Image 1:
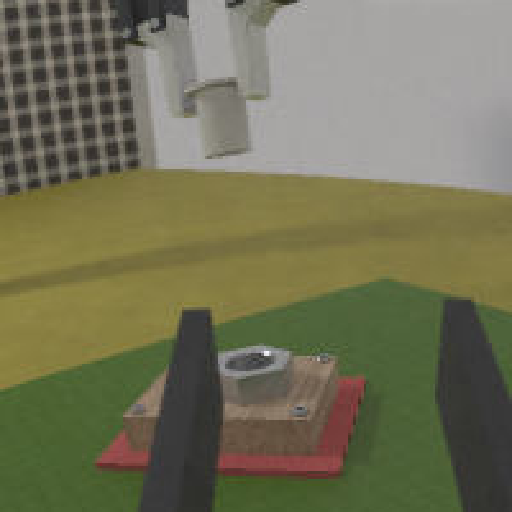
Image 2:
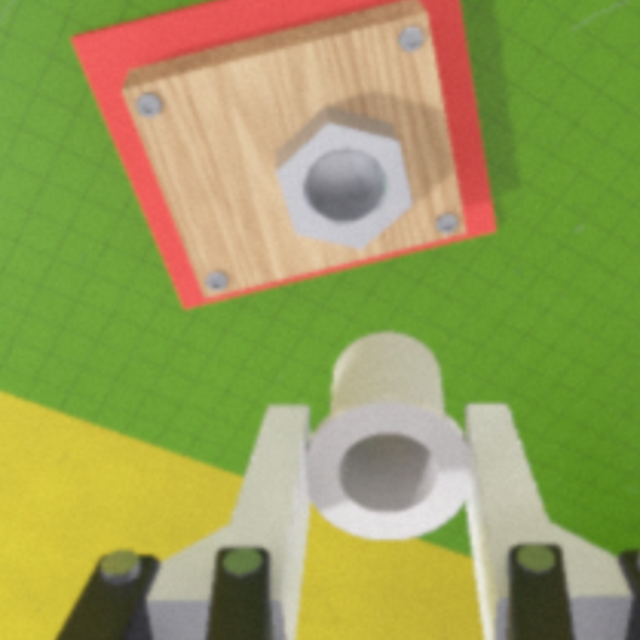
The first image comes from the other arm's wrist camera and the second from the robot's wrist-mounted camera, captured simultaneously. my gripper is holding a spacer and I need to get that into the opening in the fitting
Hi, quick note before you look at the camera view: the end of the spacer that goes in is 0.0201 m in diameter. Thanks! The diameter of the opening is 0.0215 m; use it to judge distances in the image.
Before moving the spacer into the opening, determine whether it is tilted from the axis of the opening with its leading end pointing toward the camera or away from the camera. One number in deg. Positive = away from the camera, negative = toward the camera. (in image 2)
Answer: 7
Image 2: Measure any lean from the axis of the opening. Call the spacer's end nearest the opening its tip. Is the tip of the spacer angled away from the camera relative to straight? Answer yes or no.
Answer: yes
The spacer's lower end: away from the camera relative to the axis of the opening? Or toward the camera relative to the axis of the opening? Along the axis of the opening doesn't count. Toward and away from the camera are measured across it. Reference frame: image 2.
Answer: Toward
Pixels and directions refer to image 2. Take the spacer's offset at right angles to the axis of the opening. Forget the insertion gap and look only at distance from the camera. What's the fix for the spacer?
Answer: Move it away from the camera.
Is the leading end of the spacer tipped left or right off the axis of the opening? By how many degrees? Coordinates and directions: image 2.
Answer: 6 degrees right
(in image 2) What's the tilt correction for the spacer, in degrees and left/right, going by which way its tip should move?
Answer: 6° left
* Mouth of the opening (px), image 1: [249, 360]
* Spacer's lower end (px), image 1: [228, 153]
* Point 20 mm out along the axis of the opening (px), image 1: [244, 317]
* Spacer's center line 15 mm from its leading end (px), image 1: [222, 118]
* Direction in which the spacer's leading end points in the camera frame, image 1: [0.15, 0.96, 0.25]
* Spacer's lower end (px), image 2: [387, 379]
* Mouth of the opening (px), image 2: [345, 188]
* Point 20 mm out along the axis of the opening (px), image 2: [352, 222]
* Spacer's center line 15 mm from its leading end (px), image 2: [387, 424]
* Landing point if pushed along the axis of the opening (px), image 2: [345, 180]
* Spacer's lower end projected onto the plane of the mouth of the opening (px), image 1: [252, 358]
